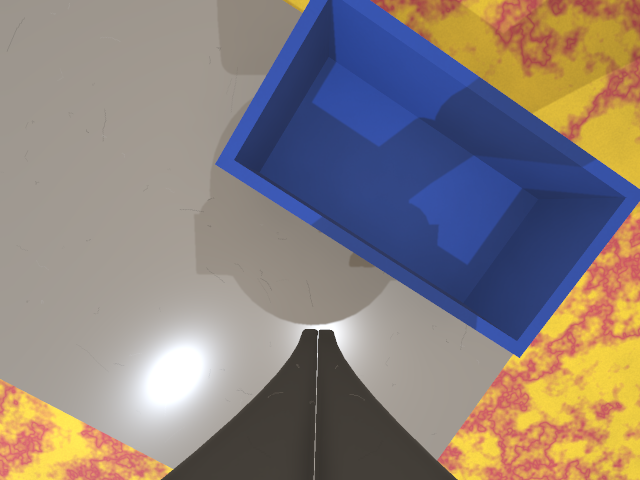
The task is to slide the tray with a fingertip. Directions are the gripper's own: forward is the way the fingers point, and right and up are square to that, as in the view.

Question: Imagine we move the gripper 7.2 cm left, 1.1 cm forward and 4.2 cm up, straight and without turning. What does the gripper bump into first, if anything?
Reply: Nothing
